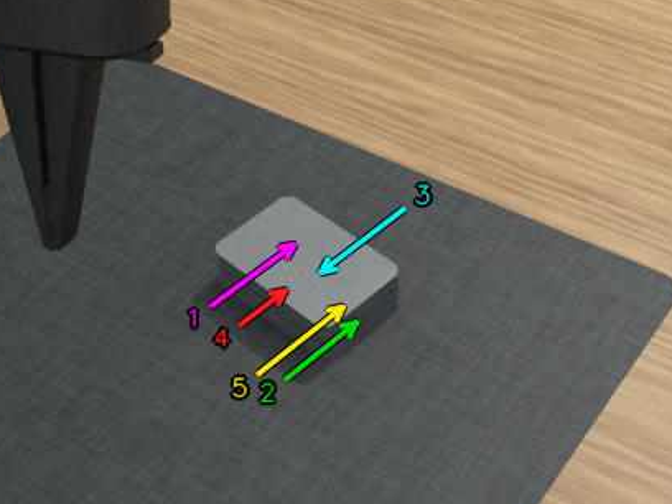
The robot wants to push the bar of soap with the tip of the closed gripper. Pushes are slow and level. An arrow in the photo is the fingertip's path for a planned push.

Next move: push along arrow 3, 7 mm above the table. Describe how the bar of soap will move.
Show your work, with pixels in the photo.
The push goes from (404, 209) to (321, 272).
In the photo, it goes mostly left.
The center of mass is at (307, 275). Projected to the push's height, it's at (308, 282).
The push's line passes through the center of mass.
Pushing left, through the center of mass, slides it with almost no turn.
Answer: It slides along with almost no turn.
